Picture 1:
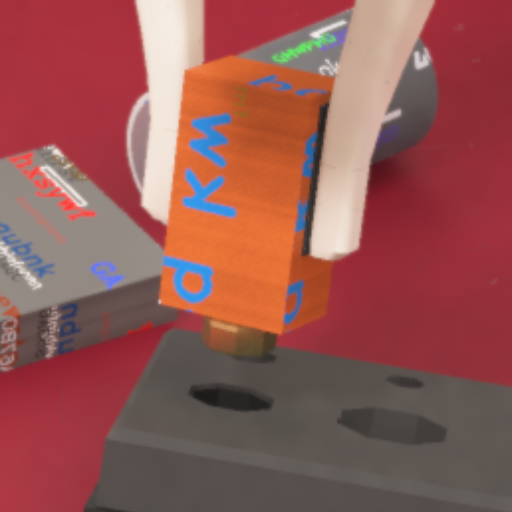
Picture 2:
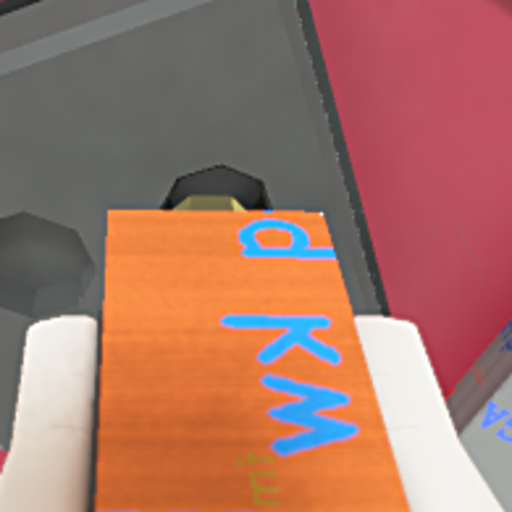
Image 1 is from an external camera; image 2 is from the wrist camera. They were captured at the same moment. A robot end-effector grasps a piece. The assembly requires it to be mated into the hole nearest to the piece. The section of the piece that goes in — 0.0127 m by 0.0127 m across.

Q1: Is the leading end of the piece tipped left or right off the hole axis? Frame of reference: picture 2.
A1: left

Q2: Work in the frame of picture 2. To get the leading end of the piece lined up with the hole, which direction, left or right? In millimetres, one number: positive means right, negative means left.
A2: 1.5

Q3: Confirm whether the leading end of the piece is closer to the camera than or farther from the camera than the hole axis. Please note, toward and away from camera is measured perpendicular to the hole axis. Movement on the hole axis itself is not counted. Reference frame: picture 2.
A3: closer

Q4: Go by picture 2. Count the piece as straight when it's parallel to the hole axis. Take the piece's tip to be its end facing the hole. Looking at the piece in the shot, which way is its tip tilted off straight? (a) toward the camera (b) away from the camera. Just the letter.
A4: b

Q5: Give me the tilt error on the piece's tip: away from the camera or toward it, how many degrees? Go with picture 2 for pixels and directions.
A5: Away from the camera, 2°
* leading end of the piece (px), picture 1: (237, 345)
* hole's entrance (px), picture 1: (231, 397)
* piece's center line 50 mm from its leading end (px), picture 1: (270, 76)
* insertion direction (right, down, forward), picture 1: [-0.11, 0.91, 0.39]
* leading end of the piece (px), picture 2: (206, 235)
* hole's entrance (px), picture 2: (216, 213)
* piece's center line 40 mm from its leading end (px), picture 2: (234, 480)
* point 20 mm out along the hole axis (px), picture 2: (222, 307)
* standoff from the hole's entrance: 11.5 mm
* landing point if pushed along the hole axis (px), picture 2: (204, 184)
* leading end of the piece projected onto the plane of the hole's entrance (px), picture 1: (227, 405)

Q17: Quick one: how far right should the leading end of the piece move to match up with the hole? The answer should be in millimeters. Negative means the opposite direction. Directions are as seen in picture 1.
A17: 0.3
